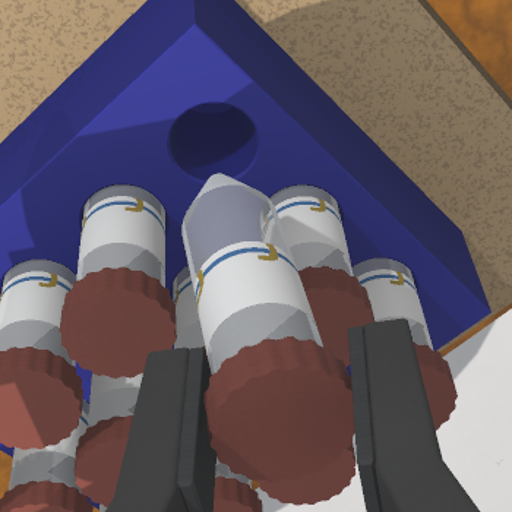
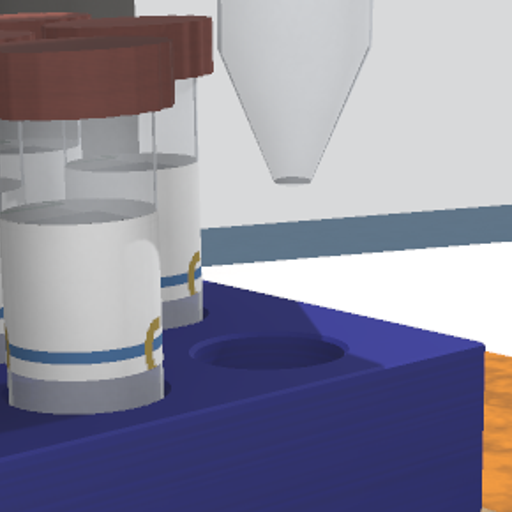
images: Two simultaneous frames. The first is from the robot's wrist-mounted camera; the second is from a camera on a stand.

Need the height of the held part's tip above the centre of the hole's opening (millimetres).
20.8 mm
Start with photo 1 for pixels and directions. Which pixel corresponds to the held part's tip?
[218, 183]
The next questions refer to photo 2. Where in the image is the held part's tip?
[292, 181]
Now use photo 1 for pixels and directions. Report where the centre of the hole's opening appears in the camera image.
[214, 144]
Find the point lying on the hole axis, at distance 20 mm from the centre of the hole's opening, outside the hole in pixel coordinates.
[217, 195]
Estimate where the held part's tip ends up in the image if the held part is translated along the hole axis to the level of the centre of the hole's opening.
[214, 130]
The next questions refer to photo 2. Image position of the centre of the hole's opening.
[268, 349]
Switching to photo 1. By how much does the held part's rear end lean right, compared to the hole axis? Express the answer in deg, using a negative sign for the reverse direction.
6
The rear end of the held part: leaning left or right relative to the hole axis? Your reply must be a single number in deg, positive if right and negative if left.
6
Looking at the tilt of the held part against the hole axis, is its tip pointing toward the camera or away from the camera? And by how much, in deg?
Away, 1 degree
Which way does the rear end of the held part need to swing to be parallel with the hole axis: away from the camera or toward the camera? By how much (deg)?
Away, 1 degree
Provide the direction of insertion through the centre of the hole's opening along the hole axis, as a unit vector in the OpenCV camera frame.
[-0.08, -0.65, 0.76]
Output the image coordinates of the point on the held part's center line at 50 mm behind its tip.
[262, 342]
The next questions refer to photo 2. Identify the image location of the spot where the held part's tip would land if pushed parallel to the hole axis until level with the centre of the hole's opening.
[294, 349]
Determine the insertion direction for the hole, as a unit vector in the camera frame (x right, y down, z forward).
[0.05, 0.96, 0.28]
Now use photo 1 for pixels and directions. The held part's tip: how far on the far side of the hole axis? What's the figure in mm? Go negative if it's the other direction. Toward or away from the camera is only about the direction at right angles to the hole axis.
-3.1
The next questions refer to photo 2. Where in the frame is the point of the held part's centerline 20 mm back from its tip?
[294, 11]
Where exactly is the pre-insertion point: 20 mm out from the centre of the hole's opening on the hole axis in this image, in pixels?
[266, 187]
